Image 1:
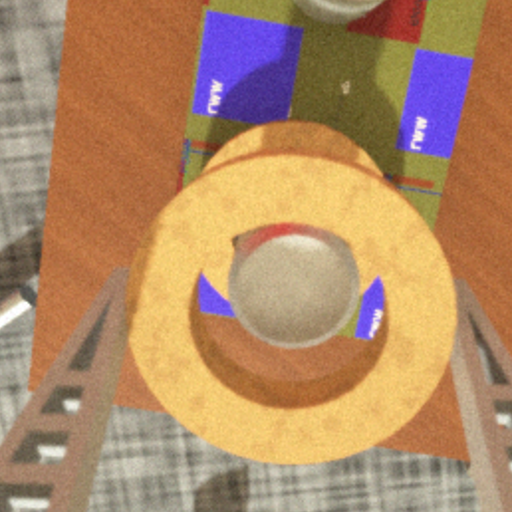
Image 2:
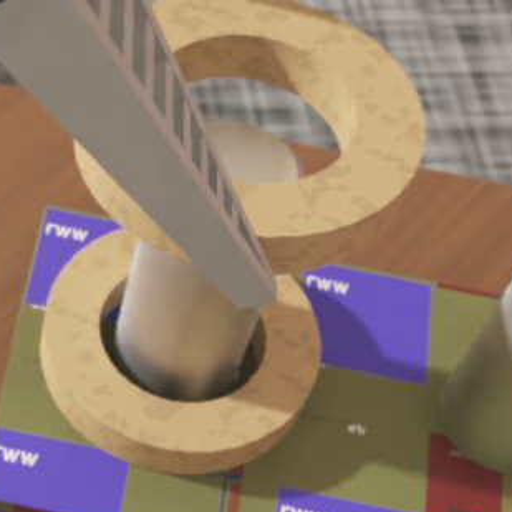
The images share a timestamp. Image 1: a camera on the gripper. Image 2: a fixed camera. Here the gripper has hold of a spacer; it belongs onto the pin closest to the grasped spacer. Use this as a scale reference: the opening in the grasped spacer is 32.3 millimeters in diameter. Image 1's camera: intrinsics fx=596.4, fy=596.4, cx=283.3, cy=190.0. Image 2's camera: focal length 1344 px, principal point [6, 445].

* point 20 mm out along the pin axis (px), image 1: [296, 338]
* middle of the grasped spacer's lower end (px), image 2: [240, 147]
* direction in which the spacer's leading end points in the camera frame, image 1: [0.05, -0.22, 0.97]

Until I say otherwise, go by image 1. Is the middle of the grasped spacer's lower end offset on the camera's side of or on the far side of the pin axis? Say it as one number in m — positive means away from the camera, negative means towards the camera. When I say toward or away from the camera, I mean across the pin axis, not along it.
-0.0002
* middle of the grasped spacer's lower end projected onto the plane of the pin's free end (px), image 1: [290, 289]
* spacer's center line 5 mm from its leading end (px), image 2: [246, 124]
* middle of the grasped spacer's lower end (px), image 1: [290, 297]
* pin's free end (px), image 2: [234, 168]
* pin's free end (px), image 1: [294, 290]

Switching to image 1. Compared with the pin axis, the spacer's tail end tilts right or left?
left

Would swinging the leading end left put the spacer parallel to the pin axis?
yes
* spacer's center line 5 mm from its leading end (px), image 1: [289, 309]
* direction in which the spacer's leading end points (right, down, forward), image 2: [-0.05, 0.54, 0.84]

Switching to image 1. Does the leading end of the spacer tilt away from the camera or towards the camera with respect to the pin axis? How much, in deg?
towards, 1°
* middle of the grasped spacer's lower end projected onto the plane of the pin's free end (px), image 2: [235, 165]
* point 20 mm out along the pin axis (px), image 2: [262, 77]
